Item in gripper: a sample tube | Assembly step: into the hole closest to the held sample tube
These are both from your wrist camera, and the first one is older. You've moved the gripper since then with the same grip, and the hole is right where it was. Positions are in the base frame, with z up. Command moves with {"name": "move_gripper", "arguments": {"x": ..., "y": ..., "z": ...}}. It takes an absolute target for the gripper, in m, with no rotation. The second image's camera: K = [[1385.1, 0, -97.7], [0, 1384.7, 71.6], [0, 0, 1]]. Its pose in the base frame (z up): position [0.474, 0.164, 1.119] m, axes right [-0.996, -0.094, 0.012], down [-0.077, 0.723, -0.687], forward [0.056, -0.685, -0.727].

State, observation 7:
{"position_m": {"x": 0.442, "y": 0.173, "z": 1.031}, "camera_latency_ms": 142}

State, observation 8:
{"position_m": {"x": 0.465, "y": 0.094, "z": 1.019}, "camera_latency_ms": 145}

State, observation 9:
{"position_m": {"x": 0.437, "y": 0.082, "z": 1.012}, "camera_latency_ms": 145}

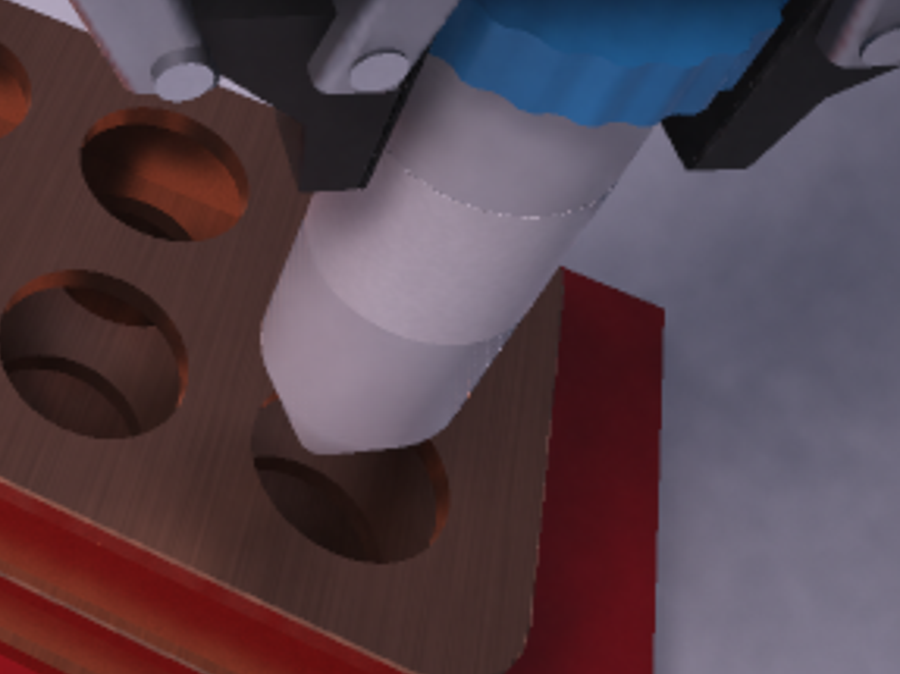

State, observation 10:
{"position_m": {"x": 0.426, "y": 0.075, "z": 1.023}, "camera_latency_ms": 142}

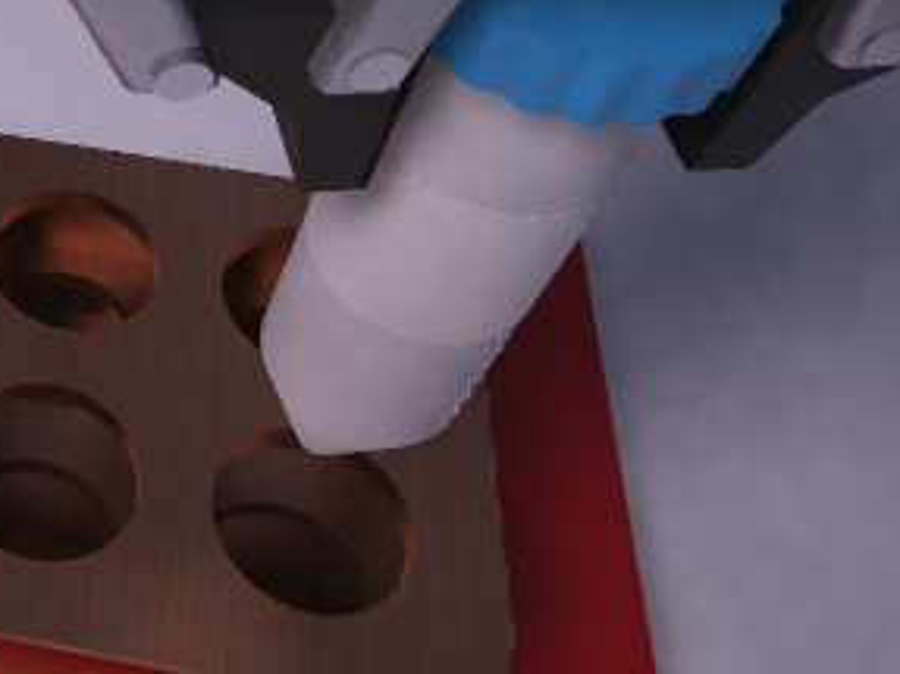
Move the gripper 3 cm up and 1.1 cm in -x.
{"name": "move_gripper", "arguments": {"x": 0.415, "y": 0.075, "z": 1.053}}

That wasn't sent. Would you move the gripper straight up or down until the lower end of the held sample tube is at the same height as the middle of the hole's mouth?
{"name": "move_gripper", "arguments": {"x": 0.426, "y": 0.075, "z": 1.012}}
